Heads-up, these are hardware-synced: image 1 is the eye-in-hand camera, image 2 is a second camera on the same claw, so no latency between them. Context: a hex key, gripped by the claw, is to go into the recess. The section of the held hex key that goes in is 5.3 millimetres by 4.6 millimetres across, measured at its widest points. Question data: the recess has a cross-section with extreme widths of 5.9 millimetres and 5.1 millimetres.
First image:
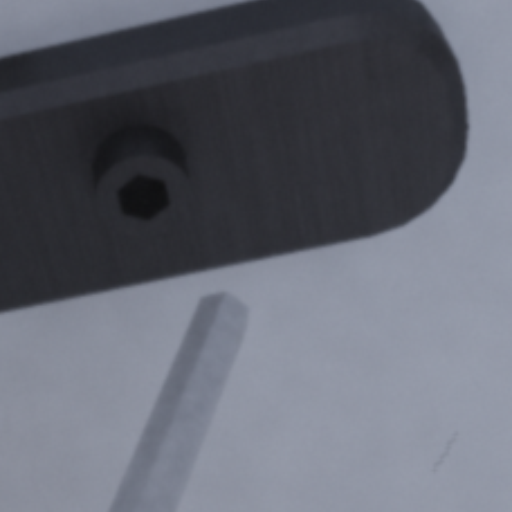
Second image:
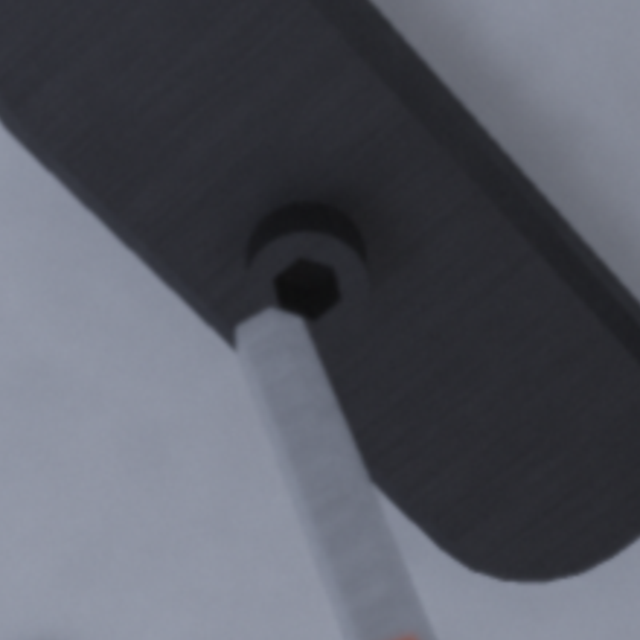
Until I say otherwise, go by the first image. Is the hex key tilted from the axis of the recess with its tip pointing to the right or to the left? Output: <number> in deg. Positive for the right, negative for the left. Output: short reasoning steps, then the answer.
Tip at (225, 310)
20 mm back along its center line: (162, 463)
If it were straight, that would be at (252, 455)
The difference has a component of 90.2 px to the left
At about 12.08 px/mm, that's 90.2 / 12.08 = 7.5 mm
Its back end leans asin(7.5 / 20) = 22° that way, so its tip points to the right
Answer: +22
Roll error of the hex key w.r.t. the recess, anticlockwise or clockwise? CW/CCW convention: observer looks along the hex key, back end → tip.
clockwise
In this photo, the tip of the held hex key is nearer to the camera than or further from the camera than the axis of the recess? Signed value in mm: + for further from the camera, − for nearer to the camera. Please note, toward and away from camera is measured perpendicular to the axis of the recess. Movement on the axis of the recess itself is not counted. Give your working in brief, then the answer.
The first image: tip at (225, 310), recess at (143, 197)
The second image: tip at (267, 333), recess at (307, 289)
Let g be the gap along the axis, d the offset away from the first image's camera, and s the offset to the right in the first image
s ≈ 6.2 mm
In the first image it looks 11.4 mm out along the axis: 0.54 g + 0.84 d - 0.03 s = 11.4
In the second image it looks 3.0 mm out along the axis: 0.42 g - 0.56 d - 0.72 s = 3.0
Solving: g = 19.5 mm, d = 1.3 mm
Answer: +1.3
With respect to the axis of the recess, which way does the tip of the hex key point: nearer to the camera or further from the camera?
nearer
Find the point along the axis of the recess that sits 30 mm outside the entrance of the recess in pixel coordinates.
(166, 381)
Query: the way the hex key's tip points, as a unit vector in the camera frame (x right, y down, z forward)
[0.34, -0.65, 0.68]
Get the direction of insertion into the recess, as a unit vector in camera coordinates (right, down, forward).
[-0.02, -0.61, 0.79]
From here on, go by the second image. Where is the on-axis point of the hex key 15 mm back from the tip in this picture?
(327, 483)
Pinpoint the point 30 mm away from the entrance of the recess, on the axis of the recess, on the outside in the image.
(311, 477)
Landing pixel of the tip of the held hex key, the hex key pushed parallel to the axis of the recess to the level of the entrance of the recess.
(269, 225)
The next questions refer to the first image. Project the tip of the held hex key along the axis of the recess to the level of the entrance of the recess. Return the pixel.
(204, 197)
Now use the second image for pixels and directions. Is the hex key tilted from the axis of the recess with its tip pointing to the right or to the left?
left
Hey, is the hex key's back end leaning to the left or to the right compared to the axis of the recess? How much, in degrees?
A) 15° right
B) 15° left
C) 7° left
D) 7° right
A
